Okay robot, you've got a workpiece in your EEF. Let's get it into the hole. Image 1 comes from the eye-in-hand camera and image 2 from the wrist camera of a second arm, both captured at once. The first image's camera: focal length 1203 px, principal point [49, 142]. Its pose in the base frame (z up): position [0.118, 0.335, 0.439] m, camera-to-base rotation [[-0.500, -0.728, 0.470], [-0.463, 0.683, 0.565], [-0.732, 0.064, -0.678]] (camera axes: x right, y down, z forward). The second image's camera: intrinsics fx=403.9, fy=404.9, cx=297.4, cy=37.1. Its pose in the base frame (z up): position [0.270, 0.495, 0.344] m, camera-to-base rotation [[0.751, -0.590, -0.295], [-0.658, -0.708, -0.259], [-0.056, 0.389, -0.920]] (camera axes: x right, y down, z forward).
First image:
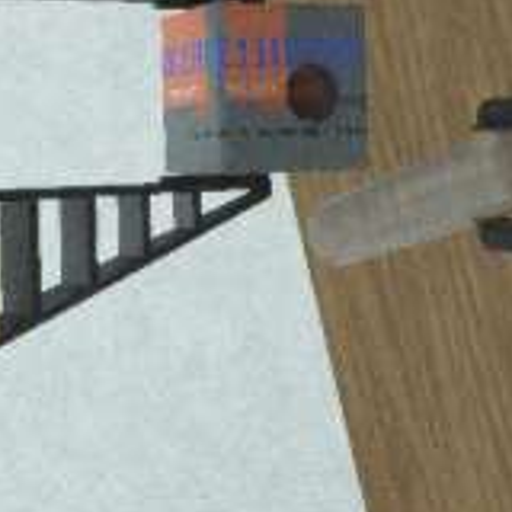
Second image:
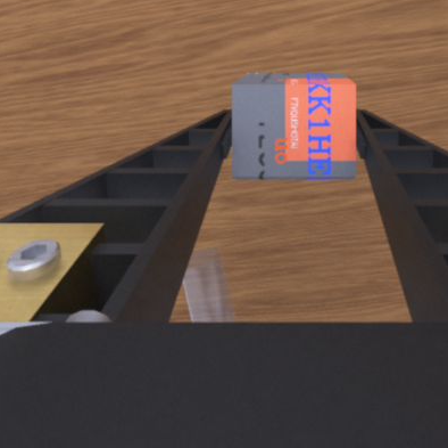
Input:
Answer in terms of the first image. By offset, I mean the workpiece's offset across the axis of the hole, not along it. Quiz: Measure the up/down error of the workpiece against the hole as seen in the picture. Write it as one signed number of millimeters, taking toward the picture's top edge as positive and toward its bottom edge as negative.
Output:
-25.7 mm
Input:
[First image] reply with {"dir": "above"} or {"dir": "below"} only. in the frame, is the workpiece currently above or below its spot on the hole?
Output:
{"dir": "below"}
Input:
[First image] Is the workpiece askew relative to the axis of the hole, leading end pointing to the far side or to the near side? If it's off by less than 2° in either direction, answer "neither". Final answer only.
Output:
neither
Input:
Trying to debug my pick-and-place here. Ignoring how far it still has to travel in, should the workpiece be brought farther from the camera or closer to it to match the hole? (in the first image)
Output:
Farther
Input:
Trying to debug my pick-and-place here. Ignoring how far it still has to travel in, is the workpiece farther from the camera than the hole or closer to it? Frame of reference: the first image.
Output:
Closer
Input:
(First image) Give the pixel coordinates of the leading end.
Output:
[332, 233]
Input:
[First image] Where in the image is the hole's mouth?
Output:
[312, 93]
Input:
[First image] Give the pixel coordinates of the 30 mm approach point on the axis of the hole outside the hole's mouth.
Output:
[408, 81]
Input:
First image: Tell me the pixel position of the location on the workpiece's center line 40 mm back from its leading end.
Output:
[483, 180]
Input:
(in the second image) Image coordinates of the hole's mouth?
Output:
[290, 158]
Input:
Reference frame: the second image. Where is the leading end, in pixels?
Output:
[199, 257]
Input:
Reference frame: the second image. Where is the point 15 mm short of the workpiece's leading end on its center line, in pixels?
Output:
[211, 309]
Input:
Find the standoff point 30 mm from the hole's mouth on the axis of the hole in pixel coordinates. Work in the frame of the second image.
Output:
[290, 254]
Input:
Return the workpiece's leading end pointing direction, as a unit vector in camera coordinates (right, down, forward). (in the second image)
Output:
[-0.23, -0.97, 0.01]
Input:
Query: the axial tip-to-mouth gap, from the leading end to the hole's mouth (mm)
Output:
24.3 mm
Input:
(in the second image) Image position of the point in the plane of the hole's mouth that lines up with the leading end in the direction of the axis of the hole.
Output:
[199, 171]
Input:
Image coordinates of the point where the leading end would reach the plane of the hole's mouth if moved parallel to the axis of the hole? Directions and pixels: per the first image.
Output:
[261, 228]
